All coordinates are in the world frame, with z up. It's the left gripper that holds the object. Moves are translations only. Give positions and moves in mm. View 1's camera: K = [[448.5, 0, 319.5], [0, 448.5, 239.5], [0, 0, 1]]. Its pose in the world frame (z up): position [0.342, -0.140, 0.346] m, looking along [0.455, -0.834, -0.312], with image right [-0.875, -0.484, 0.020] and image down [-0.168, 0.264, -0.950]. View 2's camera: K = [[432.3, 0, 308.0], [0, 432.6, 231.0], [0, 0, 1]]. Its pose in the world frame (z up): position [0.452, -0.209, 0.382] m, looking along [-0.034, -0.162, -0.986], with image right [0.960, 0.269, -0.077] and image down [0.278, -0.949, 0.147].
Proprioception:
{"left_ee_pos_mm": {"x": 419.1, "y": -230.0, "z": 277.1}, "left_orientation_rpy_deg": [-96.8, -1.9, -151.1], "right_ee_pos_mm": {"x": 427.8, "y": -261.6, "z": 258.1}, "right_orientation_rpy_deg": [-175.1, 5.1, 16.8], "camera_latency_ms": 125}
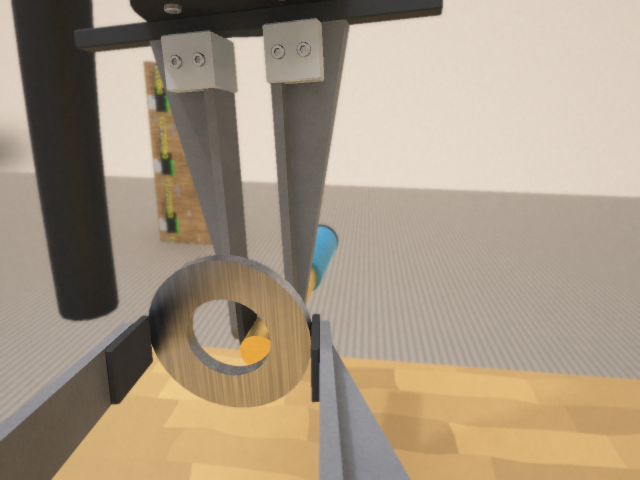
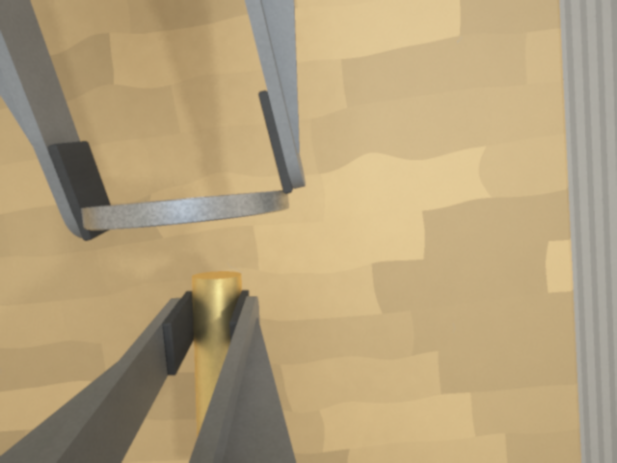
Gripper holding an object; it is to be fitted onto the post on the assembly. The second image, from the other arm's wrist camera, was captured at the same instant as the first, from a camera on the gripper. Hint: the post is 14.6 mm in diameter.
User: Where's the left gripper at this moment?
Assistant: {"x": 419.1, "y": -230.0, "z": 277.1}
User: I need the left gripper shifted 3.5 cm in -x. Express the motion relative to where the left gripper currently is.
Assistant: {"x": -35.0, "y": 0.0, "z": 0.0}
